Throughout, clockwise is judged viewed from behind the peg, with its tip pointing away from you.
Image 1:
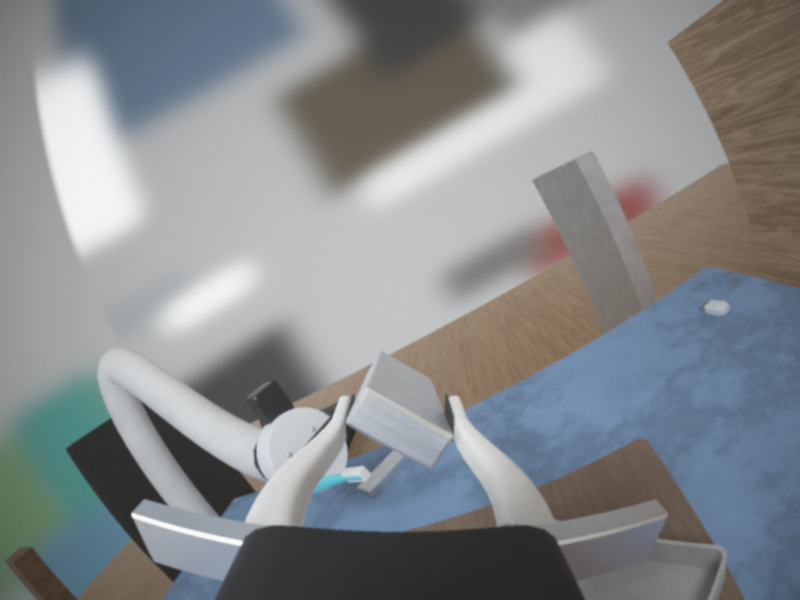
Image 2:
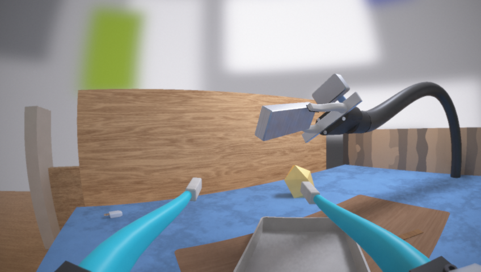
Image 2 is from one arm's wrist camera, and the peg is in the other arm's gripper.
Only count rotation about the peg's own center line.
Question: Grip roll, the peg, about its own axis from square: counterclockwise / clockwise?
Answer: Clockwise
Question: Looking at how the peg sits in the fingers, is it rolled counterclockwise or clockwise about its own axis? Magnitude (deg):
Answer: 30° clockwise
